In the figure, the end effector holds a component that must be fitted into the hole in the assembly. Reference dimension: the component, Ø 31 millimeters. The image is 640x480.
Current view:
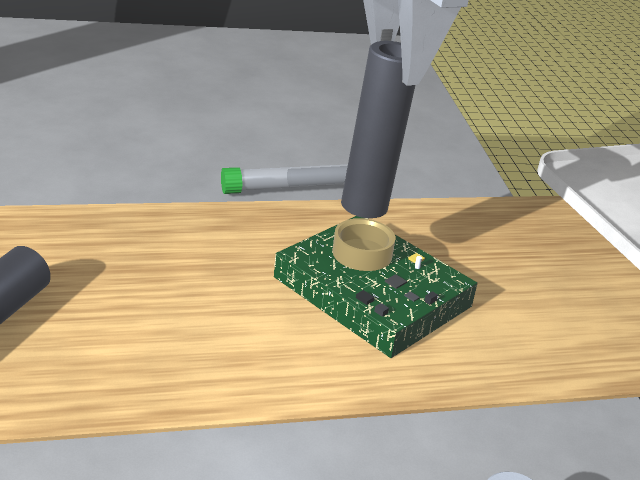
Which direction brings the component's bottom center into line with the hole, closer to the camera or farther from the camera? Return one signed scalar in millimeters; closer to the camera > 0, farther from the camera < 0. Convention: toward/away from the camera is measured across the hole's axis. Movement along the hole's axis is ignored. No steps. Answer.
3.4
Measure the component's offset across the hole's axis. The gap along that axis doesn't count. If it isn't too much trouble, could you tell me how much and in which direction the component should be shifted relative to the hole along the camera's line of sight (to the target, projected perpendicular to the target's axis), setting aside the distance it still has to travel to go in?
3.4 mm toward the camera
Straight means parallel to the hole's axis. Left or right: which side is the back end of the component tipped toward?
Right
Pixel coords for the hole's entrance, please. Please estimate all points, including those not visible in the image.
(365, 234)
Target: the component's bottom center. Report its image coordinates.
(364, 205)
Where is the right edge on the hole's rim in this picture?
(389, 238)
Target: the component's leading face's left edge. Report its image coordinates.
(341, 200)
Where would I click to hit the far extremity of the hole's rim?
(366, 221)
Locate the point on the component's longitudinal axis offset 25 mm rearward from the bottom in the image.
(371, 172)
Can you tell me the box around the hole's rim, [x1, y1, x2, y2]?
[341, 221, 389, 248]
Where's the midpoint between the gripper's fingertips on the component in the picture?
(394, 71)
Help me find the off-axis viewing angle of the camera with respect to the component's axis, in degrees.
59
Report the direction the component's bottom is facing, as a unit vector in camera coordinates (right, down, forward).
[-0.14, 0.82, 0.56]
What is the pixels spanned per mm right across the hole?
1.5
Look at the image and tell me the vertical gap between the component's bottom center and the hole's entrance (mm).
20.2
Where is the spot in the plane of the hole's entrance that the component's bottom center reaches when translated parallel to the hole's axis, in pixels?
(360, 231)
